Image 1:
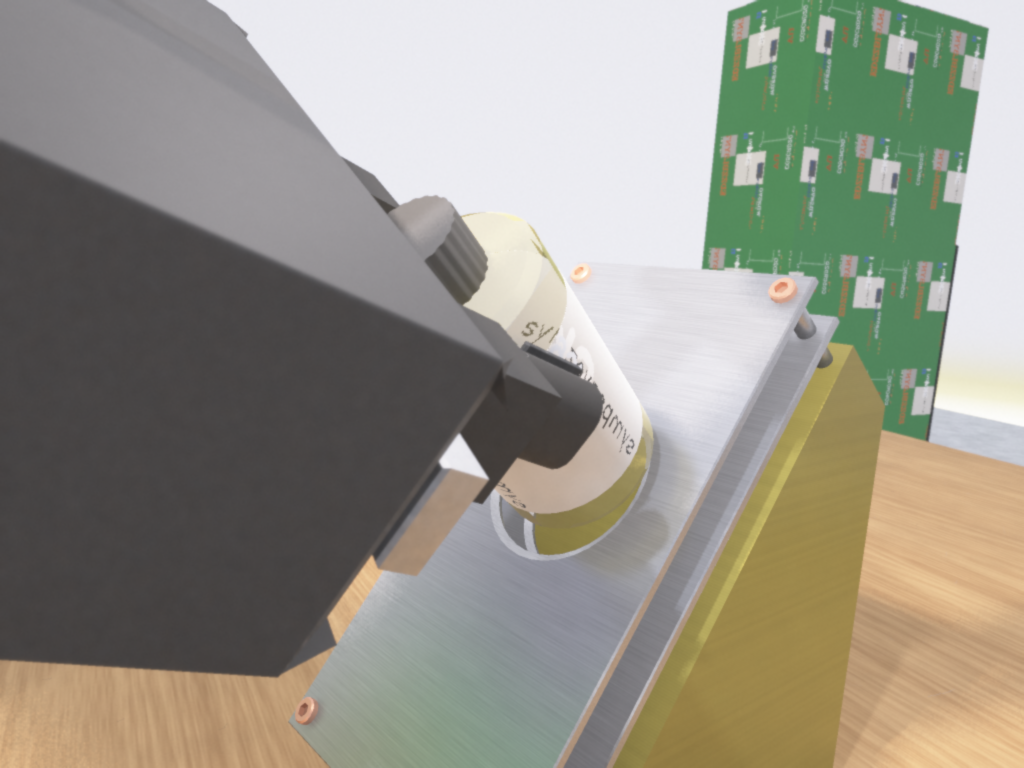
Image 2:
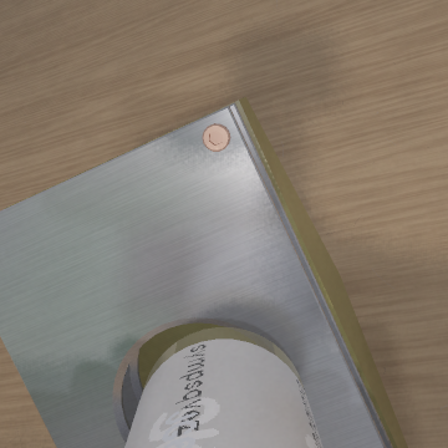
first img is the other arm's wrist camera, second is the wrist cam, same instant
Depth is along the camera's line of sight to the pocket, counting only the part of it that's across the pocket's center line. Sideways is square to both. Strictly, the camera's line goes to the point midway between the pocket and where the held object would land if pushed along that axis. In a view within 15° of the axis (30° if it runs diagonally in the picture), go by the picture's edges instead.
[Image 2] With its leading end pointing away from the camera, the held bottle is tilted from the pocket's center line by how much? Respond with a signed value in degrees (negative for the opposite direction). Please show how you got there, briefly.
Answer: If it were straight, the held bottle would be seen about 33° from end-on
It's seen about 26° from end-on
Its rear end leans 33 - 26 = 7° closer to the camera, so its leading end points farther from the camera
So: 7
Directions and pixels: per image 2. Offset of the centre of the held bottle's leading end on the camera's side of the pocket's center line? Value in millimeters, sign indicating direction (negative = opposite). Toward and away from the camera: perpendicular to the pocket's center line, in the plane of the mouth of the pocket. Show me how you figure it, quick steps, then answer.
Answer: Image 2: leading end at (223, 404), pocket at (202, 406)
Image 1: leading end at (578, 458), pocket at (566, 473)
Let g be the gap along the axis, d the offset away from image 2's camera, and s the offset to the right in image 2
s ≈ 4.9 mm
In image 2 it looks -1.6 mm out along the axis: 0.55 g + 0.83 d - 0.02 s = -1.6
In image 1 it looks -4.4 mm across the axis (down is positive): 0.94 d + 0.34 s = -4.4
Solving: g = 7.0 mm, d = -6.5 mm
So: 6.5
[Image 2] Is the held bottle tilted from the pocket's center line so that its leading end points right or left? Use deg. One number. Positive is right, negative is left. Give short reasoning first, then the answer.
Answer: Leading end at (223, 404)
10 mm back along its center line: (223, 427)
If it were straight, that would be at (218, 431)
The difference has a component of 4.0 px right
At about 4.65 px/mm, that's 4.0 / 4.65 = 0.9 mm
Its rear end leans asin(0.9 / 10) = 5° that way, so its leading end points left
So: -5
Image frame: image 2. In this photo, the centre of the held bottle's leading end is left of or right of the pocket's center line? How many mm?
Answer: 4.9 mm right
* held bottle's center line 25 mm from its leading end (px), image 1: (533, 399)
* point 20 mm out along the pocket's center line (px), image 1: (521, 431)
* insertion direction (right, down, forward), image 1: [0.57, 0.55, 0.62]
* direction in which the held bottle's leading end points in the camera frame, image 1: [0.44, 0.56, 0.70]
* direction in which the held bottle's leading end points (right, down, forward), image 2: [0.00, -0.02, 1.00]
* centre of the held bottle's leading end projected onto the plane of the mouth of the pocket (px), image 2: (227, 387)
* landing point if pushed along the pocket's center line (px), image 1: (593, 472)
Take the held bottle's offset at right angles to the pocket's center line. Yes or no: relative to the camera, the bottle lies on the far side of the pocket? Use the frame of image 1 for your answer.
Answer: No
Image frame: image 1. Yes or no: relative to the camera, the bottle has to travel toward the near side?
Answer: No
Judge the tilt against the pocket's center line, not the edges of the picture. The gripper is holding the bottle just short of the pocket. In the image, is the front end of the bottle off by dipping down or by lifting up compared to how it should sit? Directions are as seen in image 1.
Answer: down
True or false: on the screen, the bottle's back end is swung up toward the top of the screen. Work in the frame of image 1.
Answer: True
